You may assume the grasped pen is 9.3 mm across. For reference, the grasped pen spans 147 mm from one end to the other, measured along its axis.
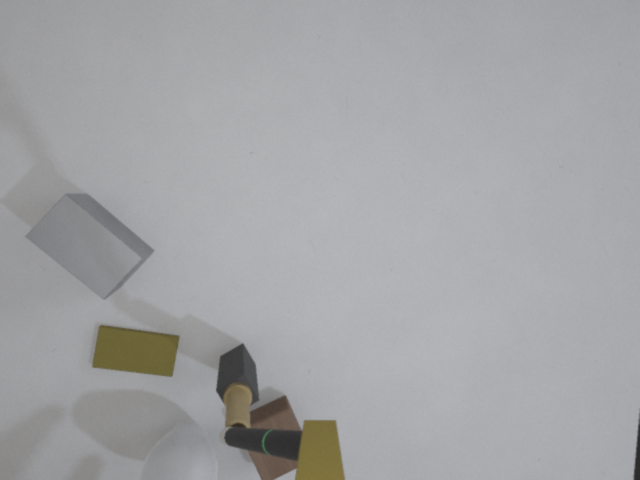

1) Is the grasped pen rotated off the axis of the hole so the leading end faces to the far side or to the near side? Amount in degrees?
Far side, 25°
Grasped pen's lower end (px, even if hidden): [227, 436]
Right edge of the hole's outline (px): [246, 431]
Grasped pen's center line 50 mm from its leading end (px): [250, 439]
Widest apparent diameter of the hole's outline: 18 px
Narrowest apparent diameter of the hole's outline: 17 px
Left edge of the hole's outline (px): [228, 432]
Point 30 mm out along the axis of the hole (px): [237, 462]
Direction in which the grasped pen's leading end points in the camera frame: [-0.38, 0.33, 0.86]
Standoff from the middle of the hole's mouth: 2.9 mm
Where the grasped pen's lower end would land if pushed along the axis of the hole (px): [227, 433]
